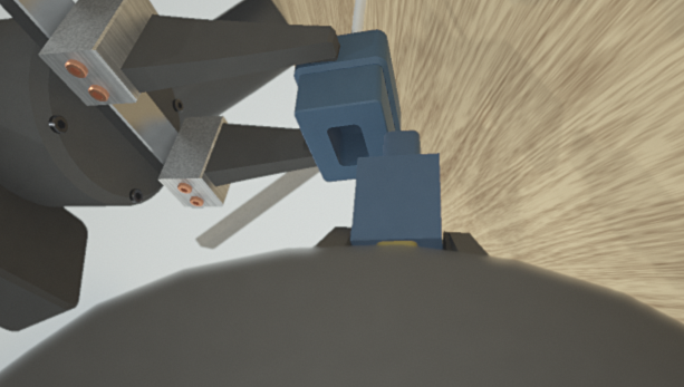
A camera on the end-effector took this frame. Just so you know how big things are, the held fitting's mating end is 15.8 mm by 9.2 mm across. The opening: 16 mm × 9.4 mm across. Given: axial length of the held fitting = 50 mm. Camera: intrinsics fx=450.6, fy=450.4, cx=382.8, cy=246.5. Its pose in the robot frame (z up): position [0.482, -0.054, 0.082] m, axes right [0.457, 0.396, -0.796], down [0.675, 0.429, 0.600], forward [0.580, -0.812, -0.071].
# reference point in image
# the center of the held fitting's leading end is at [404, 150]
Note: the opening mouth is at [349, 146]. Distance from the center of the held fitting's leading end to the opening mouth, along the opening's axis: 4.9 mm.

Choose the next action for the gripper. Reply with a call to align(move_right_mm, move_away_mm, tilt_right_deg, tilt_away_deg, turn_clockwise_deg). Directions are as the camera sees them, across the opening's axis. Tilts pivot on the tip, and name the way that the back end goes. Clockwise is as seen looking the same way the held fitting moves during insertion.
align(-14.9, 4.0, 2, -1, -3)
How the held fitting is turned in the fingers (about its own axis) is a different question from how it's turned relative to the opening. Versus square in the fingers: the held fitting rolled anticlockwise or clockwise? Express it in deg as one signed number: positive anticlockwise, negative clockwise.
+6.9
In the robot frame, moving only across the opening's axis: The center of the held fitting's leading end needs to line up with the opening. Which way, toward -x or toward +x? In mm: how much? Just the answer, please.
-x, 3.8 mm
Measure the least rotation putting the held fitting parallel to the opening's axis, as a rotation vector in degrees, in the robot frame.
[-2, 1, 0]
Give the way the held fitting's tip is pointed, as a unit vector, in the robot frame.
[-0.28, -0.76, -0.59]
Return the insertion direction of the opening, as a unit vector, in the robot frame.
[-0.29, -0.78, -0.56]
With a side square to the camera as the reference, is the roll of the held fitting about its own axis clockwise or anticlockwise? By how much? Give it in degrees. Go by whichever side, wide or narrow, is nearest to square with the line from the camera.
anticlockwise, 6.0°
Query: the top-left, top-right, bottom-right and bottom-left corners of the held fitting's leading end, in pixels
[384, 131], [418, 129], [421, 168], [391, 169]
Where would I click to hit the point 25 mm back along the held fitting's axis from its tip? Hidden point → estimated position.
[402, 230]
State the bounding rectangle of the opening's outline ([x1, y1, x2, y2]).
[325, 123, 371, 167]
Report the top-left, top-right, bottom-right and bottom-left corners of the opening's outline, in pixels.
[325, 128], [359, 123], [371, 163], [340, 167]
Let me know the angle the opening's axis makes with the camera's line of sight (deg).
47.5°
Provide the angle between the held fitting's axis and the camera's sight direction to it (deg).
48.2°
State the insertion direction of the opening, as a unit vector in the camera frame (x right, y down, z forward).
[0.00, -0.87, 0.50]
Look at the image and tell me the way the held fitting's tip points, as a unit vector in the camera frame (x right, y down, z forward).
[0.04, -0.87, 0.49]
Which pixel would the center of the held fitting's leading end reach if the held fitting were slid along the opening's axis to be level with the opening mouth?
[403, 137]
